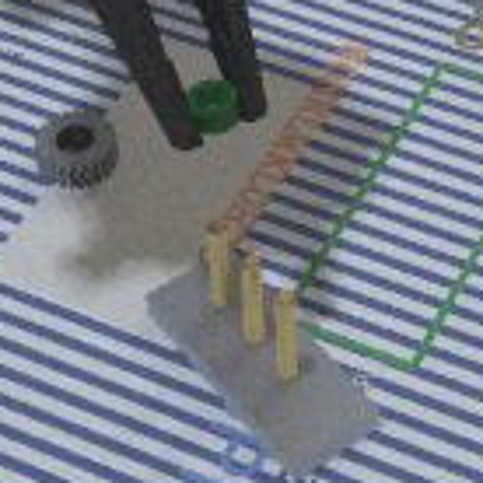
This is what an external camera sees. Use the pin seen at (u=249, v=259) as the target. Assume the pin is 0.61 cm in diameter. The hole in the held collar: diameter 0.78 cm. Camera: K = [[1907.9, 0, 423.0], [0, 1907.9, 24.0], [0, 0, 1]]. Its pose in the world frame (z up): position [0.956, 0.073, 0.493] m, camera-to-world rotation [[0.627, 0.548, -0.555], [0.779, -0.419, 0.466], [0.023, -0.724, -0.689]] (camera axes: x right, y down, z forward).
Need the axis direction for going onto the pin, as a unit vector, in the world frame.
[0.00, 0.00, -1.00]

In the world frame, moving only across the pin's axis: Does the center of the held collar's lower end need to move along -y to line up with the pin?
No

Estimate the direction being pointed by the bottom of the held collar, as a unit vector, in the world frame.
[0.03, 0.00, -1.00]

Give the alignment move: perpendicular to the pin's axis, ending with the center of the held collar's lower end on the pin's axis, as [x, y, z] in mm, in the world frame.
[6.5, 4.5, 0.0]

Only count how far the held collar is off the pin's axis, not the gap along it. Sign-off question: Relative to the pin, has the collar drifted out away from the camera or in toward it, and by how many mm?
Out away from the camera, 3.2 mm
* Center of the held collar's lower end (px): [213, 116]
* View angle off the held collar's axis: 45°
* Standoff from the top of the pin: 55.9 mm
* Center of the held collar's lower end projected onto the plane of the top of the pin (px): [223, 252]
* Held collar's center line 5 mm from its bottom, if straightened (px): [212, 103]
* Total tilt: 2°
